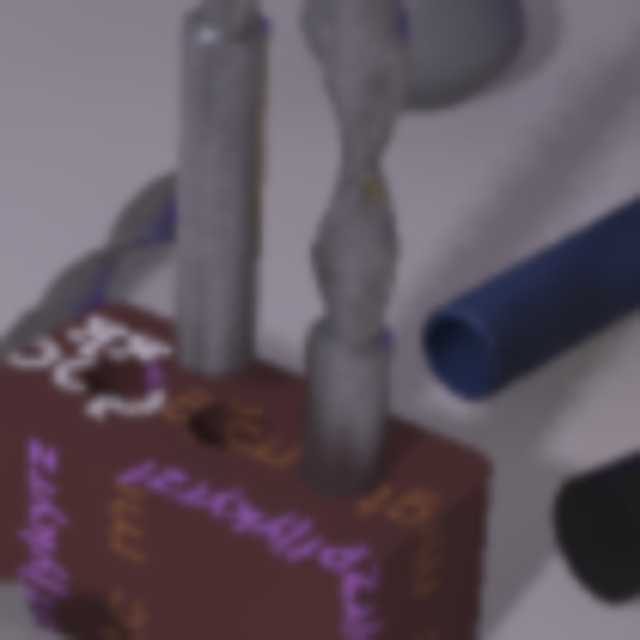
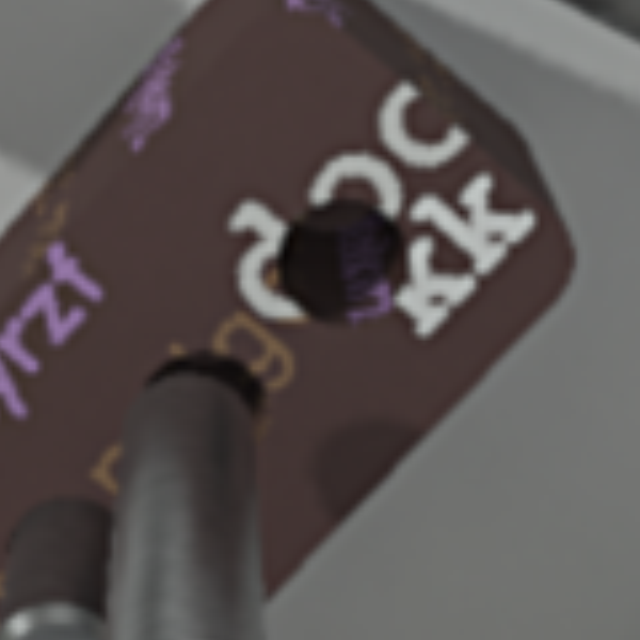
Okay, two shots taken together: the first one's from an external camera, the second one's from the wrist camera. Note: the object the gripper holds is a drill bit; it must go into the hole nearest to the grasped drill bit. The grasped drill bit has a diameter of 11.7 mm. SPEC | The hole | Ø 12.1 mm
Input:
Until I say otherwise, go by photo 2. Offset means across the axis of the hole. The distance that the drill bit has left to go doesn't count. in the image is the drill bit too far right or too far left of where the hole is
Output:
too far left
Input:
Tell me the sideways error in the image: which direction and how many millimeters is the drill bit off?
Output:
Left, 1.4 mm
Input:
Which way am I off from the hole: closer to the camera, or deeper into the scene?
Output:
Closer to the camera.
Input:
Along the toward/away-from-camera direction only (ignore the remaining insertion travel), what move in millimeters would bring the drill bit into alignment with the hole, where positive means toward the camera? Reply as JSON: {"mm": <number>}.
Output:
{"mm": -2.7}
